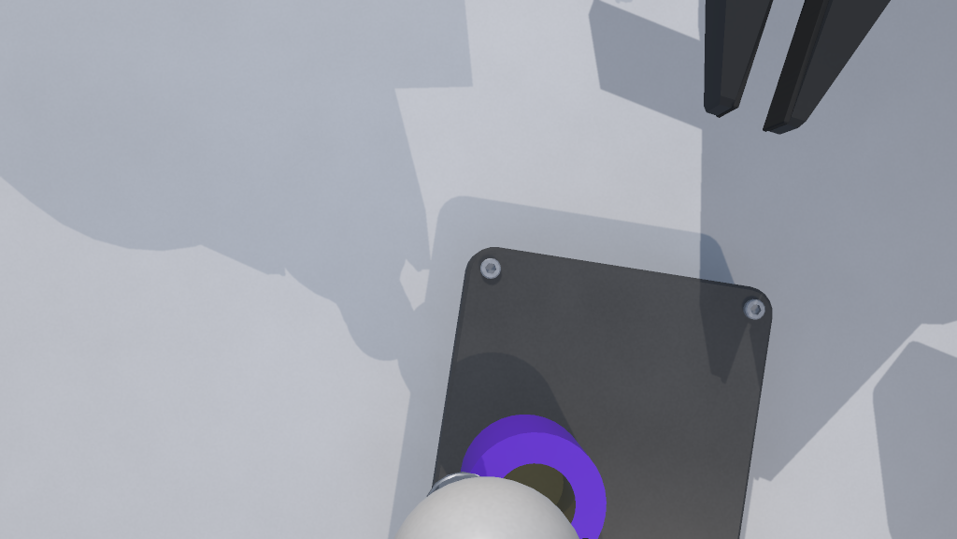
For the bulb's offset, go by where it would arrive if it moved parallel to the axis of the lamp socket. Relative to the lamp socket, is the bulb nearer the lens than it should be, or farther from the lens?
Nearer
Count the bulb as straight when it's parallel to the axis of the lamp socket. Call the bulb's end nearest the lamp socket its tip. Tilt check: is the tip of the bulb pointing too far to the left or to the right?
left
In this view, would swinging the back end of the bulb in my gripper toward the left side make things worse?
No
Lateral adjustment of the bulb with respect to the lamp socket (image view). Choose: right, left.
Right
